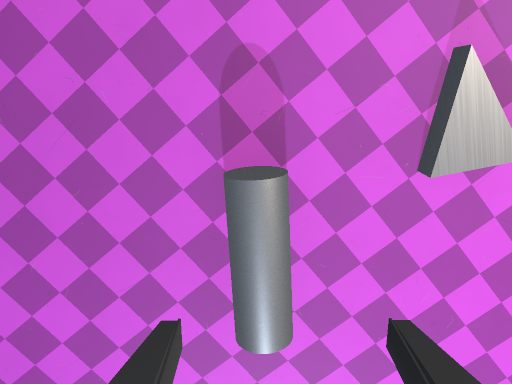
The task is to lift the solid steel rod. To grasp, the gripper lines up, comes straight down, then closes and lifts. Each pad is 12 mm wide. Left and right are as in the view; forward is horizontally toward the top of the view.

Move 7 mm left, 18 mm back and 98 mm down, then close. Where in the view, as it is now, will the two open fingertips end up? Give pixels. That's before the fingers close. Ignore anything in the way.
[200, 259] and [320, 258]

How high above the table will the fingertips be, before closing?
14 mm

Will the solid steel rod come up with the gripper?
Yes

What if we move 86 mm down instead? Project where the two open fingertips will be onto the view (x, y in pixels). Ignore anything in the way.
[209, 239] and [338, 239]

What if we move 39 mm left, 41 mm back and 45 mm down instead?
[124, 349] and [271, 348]
